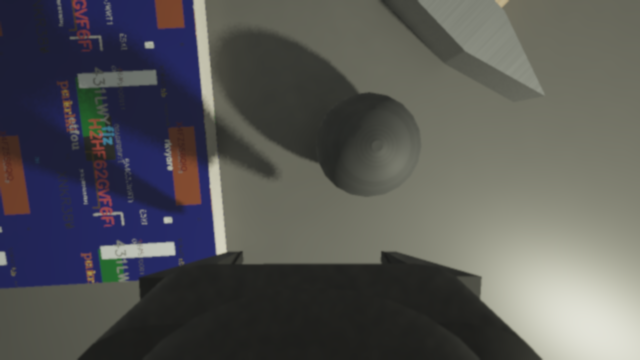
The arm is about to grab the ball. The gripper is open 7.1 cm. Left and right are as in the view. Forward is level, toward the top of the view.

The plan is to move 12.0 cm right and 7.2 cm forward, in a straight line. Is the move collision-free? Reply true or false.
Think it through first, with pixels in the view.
Path of the gripper's tip: (312, 256) to (551, 114)
Height above the table: 4.6 cm to 4.6 cm
After 6.7 cm, a finger hits the ball at (354, 184).
Answer: false

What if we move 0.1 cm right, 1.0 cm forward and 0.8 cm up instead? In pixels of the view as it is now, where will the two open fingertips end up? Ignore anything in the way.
(241, 242) and (386, 242)
